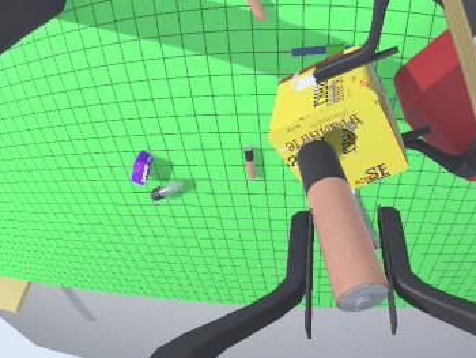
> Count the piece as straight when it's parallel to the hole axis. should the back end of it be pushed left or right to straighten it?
left

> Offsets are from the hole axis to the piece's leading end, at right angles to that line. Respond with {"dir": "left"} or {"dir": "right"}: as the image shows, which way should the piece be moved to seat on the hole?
{"dir": "right"}

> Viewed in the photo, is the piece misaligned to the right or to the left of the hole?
Left

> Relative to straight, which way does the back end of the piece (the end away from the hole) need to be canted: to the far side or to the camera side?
Far side

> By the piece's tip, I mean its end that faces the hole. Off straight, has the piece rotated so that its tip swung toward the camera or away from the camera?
Away from the camera

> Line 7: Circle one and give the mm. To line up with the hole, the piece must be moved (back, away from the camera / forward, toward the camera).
Back, away from the camera, 9.2 mm

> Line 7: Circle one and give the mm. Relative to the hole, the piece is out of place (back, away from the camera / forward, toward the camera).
Forward, toward the camera, 9.2 mm

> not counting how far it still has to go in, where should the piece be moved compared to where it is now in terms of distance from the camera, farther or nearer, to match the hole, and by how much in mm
farther, 9.2 mm
